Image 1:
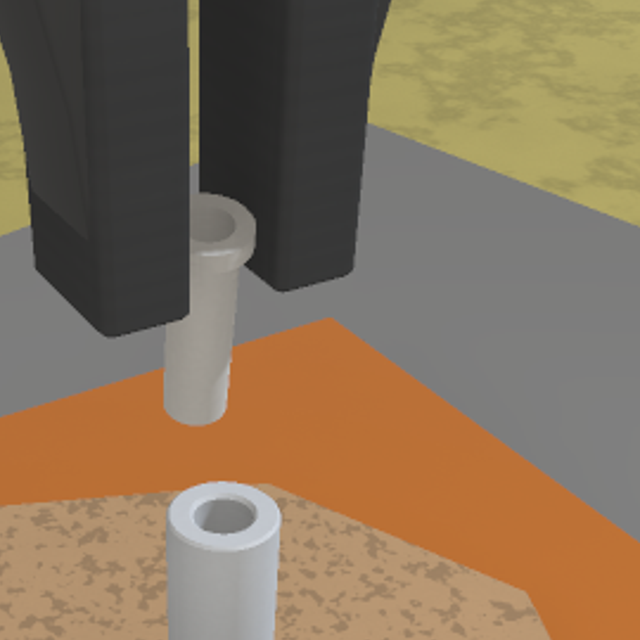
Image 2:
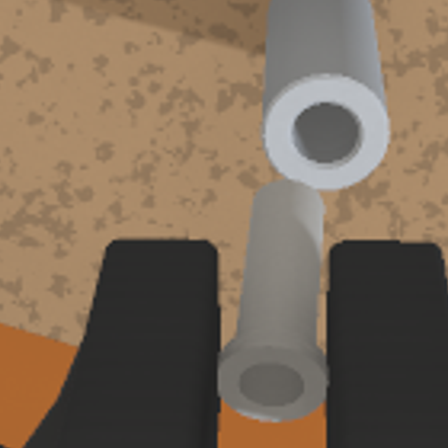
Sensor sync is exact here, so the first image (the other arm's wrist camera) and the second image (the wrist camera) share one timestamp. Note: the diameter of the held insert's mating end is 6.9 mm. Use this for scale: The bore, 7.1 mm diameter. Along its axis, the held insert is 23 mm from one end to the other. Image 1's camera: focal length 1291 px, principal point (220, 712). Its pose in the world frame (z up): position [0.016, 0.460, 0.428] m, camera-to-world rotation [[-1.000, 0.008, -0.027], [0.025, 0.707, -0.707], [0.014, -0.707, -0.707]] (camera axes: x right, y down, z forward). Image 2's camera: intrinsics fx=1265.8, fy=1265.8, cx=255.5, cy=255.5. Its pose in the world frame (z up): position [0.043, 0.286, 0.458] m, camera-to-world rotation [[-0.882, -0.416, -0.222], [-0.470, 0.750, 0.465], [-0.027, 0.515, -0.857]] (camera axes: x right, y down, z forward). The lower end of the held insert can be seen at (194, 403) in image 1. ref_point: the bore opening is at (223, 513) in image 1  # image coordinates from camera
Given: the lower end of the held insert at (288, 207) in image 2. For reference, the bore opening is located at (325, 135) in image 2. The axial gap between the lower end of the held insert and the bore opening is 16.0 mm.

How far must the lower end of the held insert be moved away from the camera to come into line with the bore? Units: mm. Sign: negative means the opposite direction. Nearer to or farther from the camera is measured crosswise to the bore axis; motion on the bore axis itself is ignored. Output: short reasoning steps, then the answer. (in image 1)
Image 1: tip at (194, 403), bore at (223, 513)
Image 2: tip at (288, 207), bore at (325, 135)
Let g be the gap along the axis, d the offset away from image 1's camera, and s the offset to the right in image 1
s ≈ -3.4 mm
In image 1 it looks 11.8 mm out along the axis: 0.81 g + 0.59 d + 0.01 s = 11.8
In image 2 it looks 6.7 mm out along the axis: 0.43 g - 0.75 d + 0.5 s = 6.7
Solving: g = 16.1 mm, d = -2.0 mm
=> 2.0
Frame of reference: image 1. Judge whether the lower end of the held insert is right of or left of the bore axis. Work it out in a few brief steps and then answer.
Tip at (194, 403), bore at (223, 513)
Gap along the axis ≈ 16.0 mm
Pushed straight in, it lands at (194, 522)
Its miss has a component of 28.4 px left
Scale that way ≈ 8.48 px/mm
Offset = 28.4 / 8.48 = 3.3 mm
=> left
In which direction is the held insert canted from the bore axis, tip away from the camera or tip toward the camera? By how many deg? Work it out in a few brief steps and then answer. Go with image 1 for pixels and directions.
Tip at (194, 403)
20 mm back along its center line: (205, 246)
If it were straight, that would be at (194, 223)
The difference has a component of 18.7 px toward the camera
At about 4.61 px/mm, that's 18.7 / 4.61 = 4.1 mm
Its rear end leans asin(4.1 / 20) = 12° that way, so its tip points away from the camera
=> away, 12 degrees
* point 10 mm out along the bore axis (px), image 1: (224, 440)
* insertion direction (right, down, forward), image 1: [-0.01, 0.71, 0.71]
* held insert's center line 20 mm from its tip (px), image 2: (273, 362)
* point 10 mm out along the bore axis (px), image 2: (327, 179)
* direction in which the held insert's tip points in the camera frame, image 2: [0.08, -0.68, 0.73]
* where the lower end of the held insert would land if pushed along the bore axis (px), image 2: (288, 135)
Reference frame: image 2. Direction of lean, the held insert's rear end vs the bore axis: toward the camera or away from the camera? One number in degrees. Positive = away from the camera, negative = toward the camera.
12
